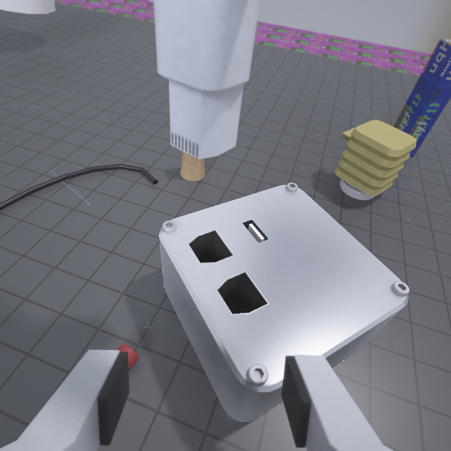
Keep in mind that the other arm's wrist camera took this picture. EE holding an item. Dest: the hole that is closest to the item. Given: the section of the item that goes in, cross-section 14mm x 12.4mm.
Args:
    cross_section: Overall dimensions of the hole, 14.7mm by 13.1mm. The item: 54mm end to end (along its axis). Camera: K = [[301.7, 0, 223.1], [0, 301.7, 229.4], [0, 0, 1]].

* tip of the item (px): [200, 145]
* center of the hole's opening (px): [209, 247]
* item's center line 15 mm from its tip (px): [203, 85]
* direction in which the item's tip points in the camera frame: [-0.09, 0.73, 0.68]
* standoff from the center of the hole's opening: 48 mm
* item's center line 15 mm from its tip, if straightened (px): [203, 87]
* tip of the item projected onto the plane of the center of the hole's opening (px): [196, 256]
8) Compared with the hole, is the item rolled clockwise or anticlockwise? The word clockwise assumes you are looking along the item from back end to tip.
anticlockwise
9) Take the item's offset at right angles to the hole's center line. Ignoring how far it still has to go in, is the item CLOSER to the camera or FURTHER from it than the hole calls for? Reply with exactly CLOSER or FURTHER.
CLOSER
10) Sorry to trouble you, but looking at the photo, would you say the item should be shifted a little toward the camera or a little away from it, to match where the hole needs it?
away
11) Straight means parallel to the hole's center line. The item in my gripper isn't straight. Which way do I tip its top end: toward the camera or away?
Toward the camera.
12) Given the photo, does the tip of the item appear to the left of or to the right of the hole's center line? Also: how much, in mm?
left, 5 mm
